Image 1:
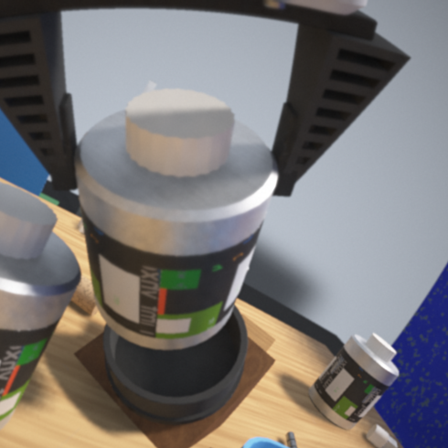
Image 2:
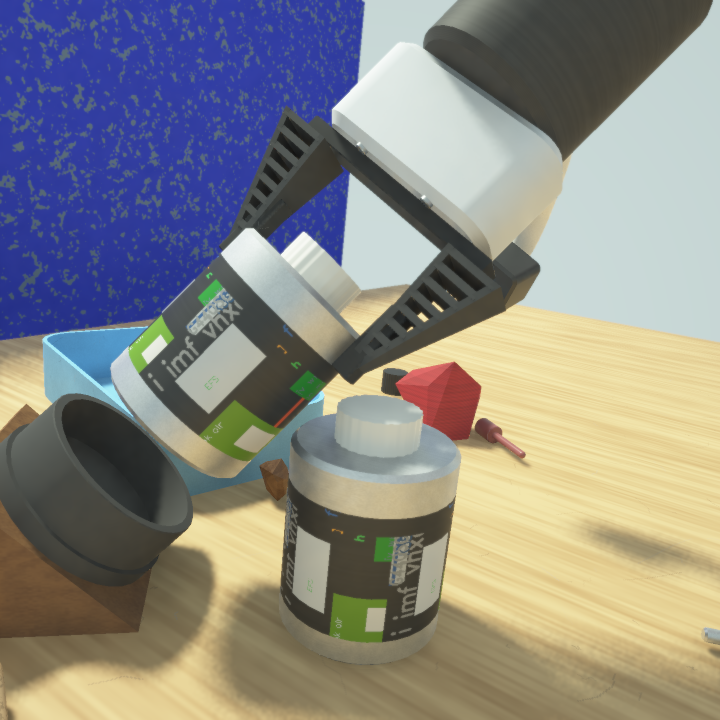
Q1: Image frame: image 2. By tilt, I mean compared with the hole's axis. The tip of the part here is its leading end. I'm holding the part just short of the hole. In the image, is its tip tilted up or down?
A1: Down

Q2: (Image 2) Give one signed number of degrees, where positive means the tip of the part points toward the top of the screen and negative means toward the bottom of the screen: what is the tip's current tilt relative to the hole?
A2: -3

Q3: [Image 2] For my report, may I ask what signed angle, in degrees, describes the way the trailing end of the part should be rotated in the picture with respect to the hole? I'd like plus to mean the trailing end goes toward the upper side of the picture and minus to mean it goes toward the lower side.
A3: -3°

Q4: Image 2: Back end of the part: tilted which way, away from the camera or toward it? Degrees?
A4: Away from the camera, 2°

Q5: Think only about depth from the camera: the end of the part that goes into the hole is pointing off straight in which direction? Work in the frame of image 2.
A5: Toward the camera

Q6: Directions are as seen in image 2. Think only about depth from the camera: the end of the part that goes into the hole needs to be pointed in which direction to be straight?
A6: Away from the camera

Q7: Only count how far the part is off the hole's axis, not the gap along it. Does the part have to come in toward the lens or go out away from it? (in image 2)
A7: out
